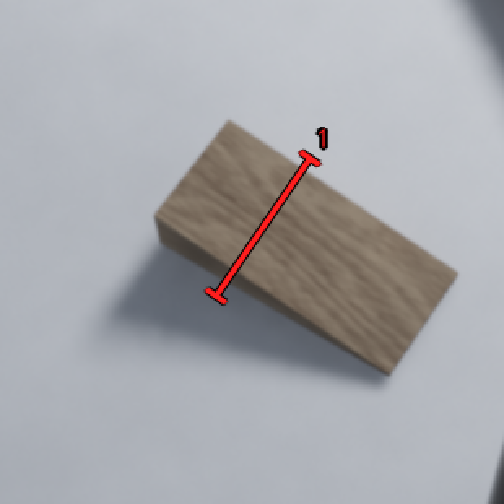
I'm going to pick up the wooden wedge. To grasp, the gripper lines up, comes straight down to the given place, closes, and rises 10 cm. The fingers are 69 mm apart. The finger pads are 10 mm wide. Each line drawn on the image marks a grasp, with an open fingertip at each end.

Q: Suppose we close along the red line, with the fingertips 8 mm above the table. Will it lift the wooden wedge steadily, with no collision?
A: Yes.
